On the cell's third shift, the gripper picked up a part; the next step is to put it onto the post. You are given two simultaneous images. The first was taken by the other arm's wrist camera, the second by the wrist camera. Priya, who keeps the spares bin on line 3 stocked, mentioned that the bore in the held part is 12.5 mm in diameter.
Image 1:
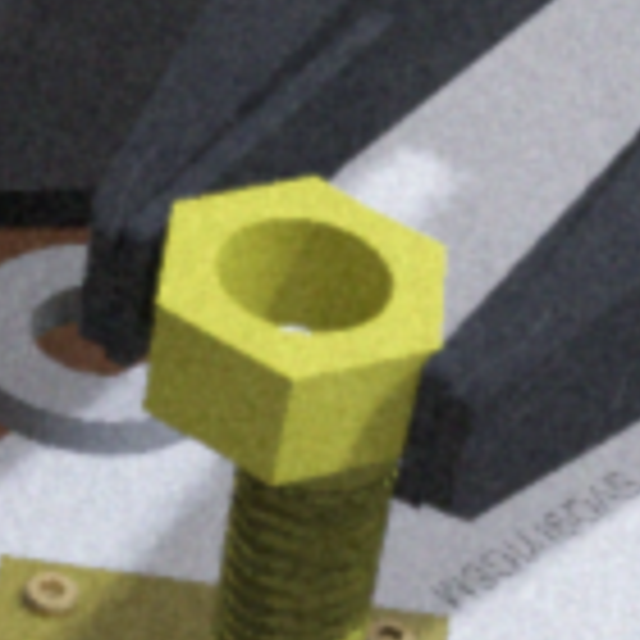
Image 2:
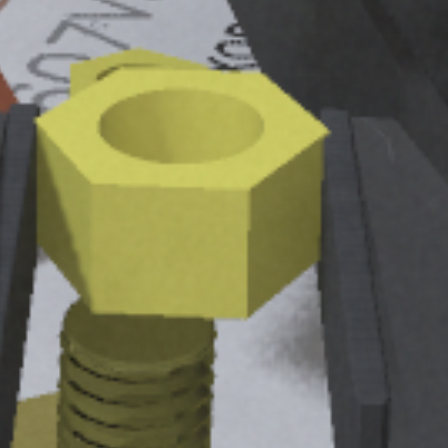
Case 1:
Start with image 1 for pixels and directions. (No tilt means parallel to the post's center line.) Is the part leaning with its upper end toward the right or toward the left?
Its upper end is leaning toward the right.
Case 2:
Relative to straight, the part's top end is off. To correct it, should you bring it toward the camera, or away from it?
away
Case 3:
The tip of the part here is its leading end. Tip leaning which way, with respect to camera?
Away from the camera.
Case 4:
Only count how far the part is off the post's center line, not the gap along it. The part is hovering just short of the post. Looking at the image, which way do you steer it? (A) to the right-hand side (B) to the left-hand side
A
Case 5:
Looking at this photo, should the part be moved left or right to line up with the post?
It should be moved right.
